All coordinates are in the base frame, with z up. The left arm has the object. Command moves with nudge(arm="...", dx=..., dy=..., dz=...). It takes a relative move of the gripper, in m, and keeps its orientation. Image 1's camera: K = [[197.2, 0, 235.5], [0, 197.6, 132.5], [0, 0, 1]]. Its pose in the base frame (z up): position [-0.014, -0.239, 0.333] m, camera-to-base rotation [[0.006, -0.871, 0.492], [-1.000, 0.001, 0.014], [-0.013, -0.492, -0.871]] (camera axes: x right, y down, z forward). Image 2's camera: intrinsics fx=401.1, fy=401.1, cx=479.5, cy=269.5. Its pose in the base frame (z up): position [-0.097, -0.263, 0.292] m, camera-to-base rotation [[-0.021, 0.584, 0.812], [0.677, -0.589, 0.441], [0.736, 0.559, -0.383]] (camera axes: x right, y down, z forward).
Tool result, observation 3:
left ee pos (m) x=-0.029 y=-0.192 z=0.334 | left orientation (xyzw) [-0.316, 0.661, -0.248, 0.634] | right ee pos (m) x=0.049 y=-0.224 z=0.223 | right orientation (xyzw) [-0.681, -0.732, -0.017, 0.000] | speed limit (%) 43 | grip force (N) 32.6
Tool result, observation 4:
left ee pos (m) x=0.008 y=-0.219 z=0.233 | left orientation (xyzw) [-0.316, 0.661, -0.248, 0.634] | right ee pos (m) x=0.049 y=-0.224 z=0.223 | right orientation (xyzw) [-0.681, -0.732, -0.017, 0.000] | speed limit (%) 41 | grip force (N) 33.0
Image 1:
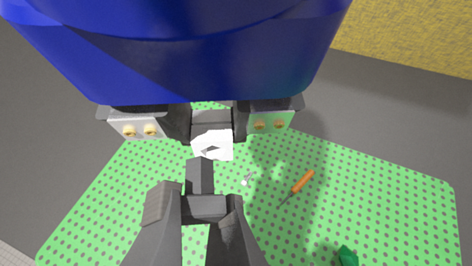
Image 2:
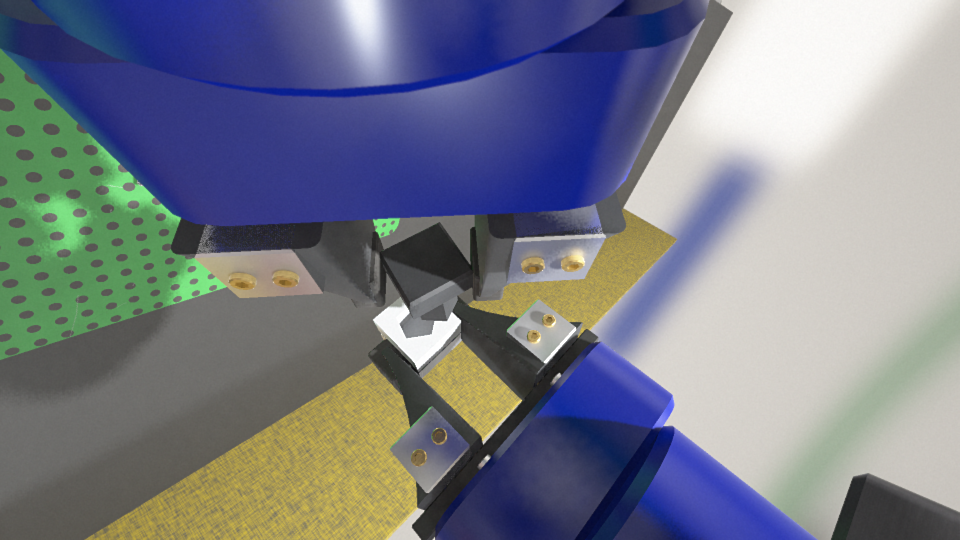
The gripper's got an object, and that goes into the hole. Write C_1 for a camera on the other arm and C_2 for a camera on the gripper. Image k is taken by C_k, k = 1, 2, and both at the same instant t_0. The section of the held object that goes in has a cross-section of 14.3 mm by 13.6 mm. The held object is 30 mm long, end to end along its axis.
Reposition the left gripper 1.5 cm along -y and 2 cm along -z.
nudge(arm="left", dx=0.000, dy=-0.015, dz=-0.020)
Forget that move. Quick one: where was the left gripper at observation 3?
x=-0.029 y=-0.192 z=0.334
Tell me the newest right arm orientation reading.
[-0.681, -0.732, -0.017, 0.000]
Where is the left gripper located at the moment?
x=0.008 y=-0.219 z=0.233
